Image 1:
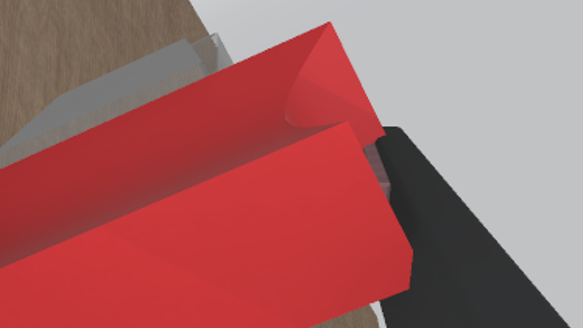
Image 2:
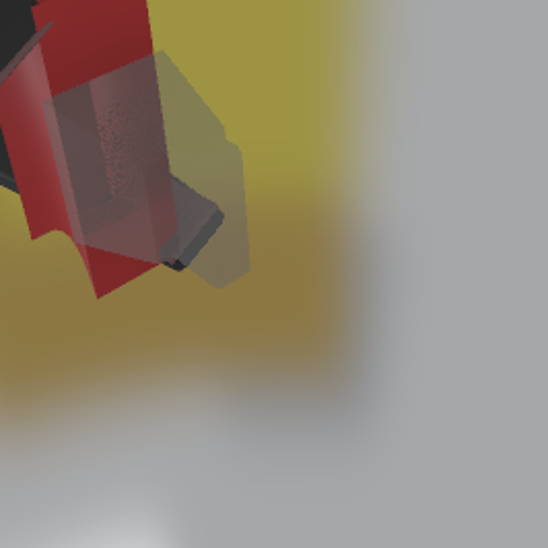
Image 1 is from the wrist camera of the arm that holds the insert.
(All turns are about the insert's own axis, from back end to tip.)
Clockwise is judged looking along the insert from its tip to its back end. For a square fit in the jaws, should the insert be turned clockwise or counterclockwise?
counterclockwise
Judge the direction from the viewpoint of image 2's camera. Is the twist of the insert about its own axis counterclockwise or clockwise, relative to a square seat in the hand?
clockwise
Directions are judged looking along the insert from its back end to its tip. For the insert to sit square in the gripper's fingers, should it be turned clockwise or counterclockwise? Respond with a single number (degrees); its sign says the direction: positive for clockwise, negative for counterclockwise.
28
